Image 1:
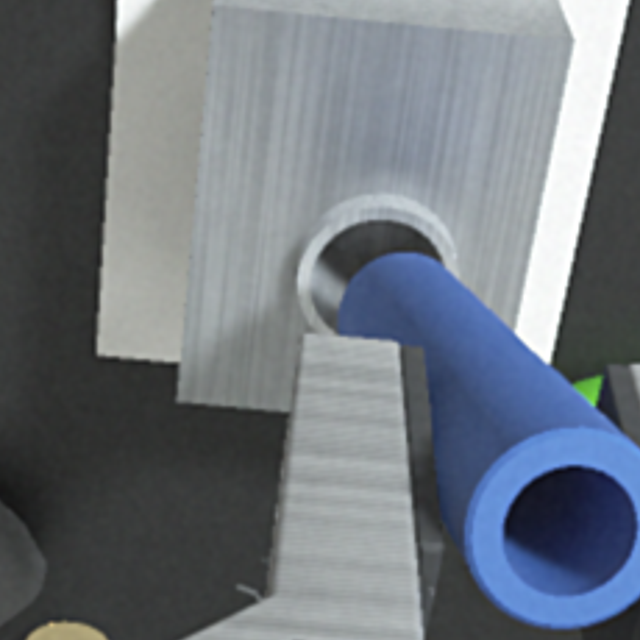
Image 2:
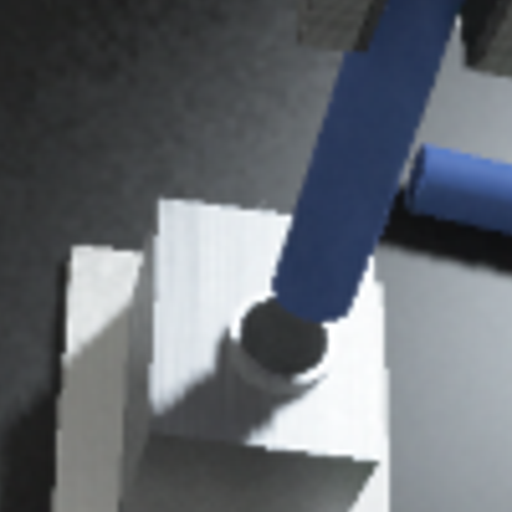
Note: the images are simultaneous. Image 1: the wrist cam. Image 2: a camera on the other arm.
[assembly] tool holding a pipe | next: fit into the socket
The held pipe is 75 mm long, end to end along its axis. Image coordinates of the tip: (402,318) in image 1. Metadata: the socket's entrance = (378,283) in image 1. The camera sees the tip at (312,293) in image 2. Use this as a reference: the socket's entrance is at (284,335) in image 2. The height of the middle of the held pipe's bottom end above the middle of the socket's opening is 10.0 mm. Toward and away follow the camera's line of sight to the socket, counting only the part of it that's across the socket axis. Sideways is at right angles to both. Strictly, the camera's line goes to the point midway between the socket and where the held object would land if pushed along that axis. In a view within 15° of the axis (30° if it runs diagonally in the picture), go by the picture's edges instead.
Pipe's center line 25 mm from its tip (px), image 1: (442,369)
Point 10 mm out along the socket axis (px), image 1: (382,327)
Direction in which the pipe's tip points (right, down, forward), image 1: [-0.03, -0.34, 0.94]
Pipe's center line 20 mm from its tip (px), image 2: (350,184)
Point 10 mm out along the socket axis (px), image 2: (300,298)
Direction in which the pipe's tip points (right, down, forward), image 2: [-0.12, 0.72, 0.68]
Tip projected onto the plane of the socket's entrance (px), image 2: (295,331)
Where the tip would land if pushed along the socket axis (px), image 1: (397,275)

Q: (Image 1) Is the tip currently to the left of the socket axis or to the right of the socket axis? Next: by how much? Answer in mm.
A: 2.0 mm right

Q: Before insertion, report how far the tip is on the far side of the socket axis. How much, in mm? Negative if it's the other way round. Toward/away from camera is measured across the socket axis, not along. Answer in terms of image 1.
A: -0.7

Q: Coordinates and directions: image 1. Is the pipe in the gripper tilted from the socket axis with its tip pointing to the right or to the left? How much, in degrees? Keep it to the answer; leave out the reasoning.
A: 6.3° left

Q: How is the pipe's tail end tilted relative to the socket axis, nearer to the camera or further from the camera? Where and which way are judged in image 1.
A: Nearer
